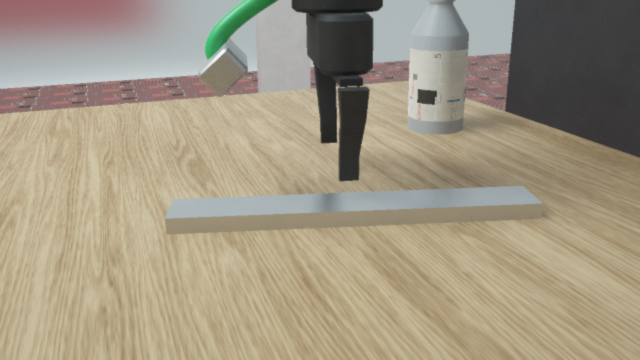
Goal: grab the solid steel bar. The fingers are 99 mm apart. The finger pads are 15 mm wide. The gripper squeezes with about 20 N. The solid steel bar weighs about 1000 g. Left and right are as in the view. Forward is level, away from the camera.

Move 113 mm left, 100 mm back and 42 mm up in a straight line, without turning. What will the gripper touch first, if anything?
Nothing
